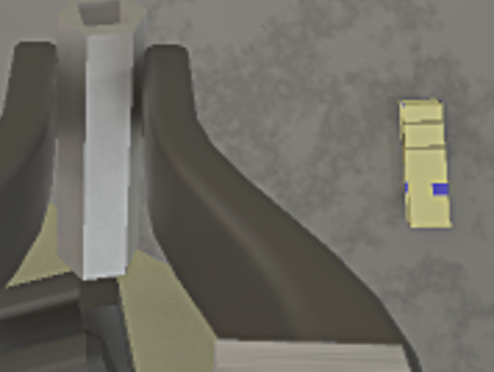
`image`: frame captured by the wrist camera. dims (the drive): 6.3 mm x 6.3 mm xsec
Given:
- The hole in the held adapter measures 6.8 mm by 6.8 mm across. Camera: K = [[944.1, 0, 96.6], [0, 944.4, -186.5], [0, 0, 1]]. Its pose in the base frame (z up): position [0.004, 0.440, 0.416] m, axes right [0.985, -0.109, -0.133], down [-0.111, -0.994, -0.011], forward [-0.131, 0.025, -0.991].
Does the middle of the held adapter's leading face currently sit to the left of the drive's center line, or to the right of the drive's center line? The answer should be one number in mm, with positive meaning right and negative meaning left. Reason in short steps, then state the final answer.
Leading end at [97, 251], drive at [98, 291]
Gap along the axis ≈ 8.8 mm
Pushed straight on, it lands at [105, 290]
Its miss has a component of 6.9 px right
Scale that way ≈ 6.09 px/mm
Offset = 6.9 / 6.09 = 1.1 mm
Final answer: 1.1
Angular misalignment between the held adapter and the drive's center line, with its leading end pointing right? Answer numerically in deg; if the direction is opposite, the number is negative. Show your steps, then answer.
Leading end at [97, 251]
30 mm back along its center line: [101, 92]
If it were straight, that would be at [66, 101]
The difference has a component of 35.5 px right
At about 6.66 px/mm, that's 35.5 / 6.66 = 5.3 mm
Its rear end leans asin(5.3 / 30) = 10° that way, so its leading end points left
Final answer: -10
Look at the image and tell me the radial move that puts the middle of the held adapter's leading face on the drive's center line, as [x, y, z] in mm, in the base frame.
[-1.2, 0.0, -0.1]
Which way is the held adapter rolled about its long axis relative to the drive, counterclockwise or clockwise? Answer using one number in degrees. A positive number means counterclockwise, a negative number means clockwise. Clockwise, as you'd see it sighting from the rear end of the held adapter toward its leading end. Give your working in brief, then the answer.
Across its leading end, its midline runs from [58, 255] to [135, 246]
Matched to the drive, that would run from [58, 250] to [136, 251]
So it's rolled about 9° counterclockwise
Final answer: 9
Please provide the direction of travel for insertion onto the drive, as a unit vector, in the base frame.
[0.00, -0.92, -0.40]
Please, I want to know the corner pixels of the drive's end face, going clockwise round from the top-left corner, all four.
[79, 277], [116, 272], [118, 304], [79, 310]
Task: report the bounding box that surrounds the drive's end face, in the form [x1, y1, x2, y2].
[79, 272, 118, 310]
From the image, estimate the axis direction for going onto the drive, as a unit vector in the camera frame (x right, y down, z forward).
[0.15, 0.92, 0.37]
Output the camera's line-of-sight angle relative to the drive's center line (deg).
42°
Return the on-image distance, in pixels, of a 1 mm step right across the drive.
6.1
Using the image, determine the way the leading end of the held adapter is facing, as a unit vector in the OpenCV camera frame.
[-0.02, 0.95, 0.32]
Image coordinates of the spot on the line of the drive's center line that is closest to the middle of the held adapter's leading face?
[90, 251]
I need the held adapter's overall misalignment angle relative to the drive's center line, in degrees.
10°
